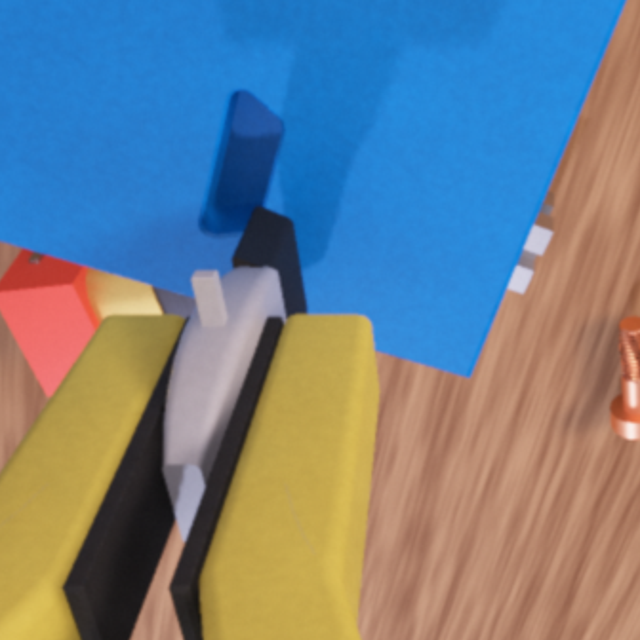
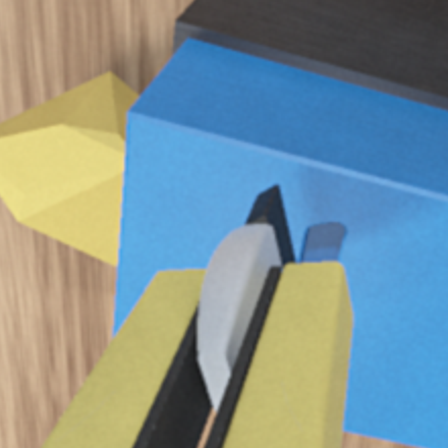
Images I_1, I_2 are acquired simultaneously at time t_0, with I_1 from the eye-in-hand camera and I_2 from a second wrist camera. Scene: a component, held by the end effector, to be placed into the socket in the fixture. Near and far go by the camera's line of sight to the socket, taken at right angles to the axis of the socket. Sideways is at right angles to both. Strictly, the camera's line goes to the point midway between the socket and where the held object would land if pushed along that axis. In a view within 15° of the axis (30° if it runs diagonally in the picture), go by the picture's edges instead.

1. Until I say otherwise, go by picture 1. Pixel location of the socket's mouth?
(242, 171)
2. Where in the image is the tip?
(284, 266)
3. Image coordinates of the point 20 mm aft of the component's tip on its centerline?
(230, 405)
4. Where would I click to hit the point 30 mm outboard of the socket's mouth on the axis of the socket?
(148, 368)
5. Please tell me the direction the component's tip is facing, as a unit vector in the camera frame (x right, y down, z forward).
[0.02, -0.60, 0.80]
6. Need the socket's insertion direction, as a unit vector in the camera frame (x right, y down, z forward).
[0.00, -0.58, 0.82]
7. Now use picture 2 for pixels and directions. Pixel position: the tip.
(277, 229)
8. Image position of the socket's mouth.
(317, 266)
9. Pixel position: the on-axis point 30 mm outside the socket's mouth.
(273, 419)
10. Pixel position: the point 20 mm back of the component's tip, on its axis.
(244, 319)
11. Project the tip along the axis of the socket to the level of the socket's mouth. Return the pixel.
(282, 217)
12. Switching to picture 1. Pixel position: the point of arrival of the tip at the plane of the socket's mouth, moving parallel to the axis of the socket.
(290, 248)
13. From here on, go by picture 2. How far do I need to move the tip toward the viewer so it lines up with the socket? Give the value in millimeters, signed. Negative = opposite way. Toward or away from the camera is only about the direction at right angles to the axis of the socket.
-6.1
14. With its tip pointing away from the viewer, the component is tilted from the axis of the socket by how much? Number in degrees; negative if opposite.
2
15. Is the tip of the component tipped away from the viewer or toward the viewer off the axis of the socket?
away
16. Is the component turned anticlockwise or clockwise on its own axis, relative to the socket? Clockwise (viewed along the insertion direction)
anticlockwise
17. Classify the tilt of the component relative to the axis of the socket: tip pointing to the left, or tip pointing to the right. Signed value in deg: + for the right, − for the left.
-1
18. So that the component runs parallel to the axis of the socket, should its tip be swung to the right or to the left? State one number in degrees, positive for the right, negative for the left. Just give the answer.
1
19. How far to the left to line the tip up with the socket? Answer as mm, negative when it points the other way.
-6.6
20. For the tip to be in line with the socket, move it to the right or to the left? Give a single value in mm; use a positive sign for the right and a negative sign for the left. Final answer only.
6.6
